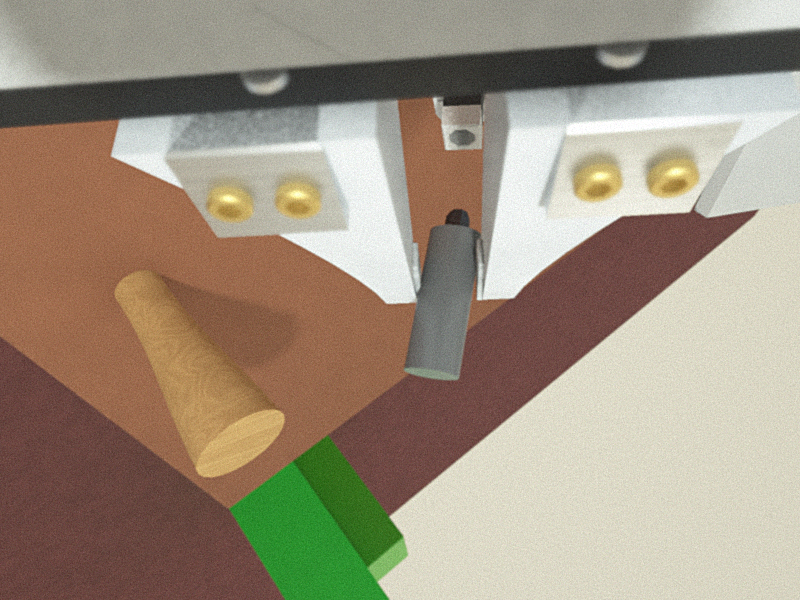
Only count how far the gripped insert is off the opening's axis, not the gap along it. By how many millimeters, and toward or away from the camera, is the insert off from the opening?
1.8 mm toward the camera.

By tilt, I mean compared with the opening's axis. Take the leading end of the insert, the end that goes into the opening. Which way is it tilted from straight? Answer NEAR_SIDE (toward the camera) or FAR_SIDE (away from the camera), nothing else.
NEAR_SIDE

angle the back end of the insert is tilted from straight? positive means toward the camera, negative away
-5°

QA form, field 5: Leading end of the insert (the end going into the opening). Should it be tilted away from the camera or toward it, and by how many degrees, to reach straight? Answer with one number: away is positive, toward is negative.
5°

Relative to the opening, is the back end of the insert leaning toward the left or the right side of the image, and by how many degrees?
Toward the left side, 6 degrees

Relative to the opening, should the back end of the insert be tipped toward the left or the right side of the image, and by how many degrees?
Toward the right side, 6 degrees
